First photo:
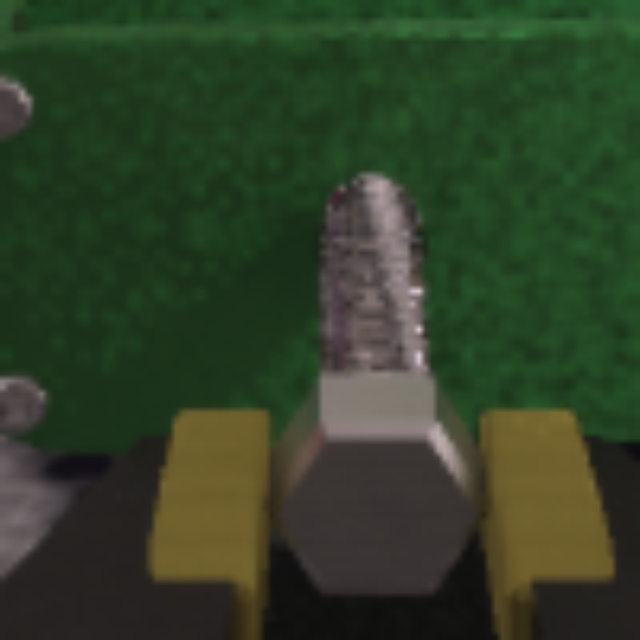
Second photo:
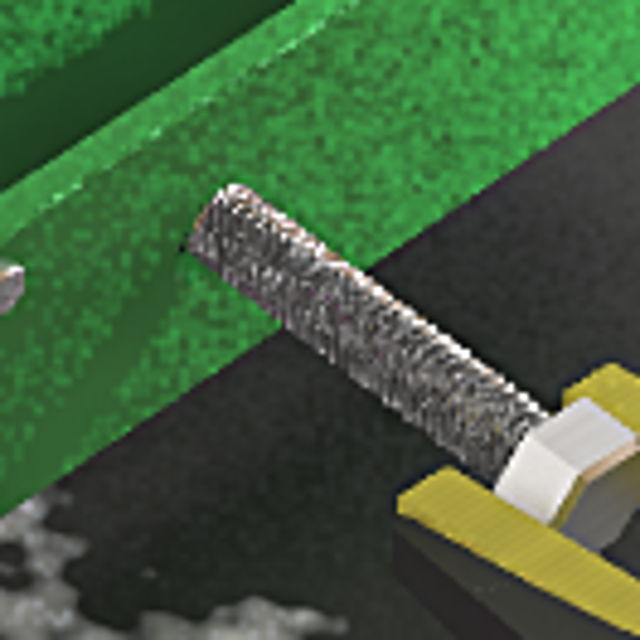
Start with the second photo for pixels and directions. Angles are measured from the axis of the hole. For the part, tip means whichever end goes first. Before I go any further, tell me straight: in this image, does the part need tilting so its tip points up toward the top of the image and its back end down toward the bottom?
No
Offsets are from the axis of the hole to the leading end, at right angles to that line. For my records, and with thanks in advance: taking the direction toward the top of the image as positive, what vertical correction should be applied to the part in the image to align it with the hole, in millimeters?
-1.9 mm
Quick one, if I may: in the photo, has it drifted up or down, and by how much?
Up, 1.9 mm
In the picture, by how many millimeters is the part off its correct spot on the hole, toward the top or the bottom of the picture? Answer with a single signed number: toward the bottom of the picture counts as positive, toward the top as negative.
-1.9 mm
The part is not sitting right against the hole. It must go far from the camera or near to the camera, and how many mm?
Far from the camera, by 2.2 mm.
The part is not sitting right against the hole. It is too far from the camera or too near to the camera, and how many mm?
Too near to the camera, by 2.2 mm.
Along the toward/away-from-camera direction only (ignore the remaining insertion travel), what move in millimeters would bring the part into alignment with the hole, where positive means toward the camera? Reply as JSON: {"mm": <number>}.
{"mm": -2.2}
